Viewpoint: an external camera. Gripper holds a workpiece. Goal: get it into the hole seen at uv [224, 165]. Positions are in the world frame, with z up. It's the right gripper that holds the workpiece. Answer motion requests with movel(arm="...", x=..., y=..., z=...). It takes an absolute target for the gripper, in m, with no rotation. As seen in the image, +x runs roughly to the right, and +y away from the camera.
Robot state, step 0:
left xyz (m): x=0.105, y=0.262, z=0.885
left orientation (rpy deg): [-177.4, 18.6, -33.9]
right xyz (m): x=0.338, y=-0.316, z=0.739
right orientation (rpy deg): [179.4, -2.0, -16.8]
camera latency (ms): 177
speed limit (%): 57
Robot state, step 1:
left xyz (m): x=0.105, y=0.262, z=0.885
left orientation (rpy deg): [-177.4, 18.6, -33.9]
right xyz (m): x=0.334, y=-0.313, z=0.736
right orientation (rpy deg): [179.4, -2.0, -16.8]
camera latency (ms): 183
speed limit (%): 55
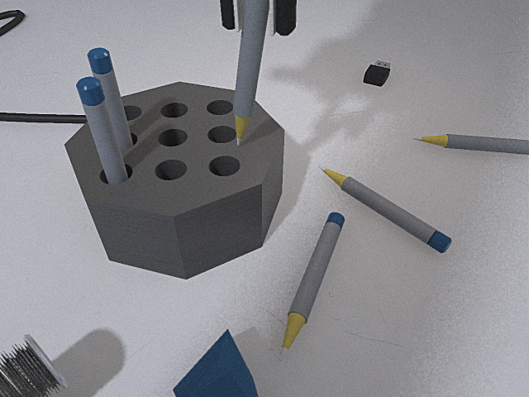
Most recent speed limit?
55%
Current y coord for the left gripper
0.262 m
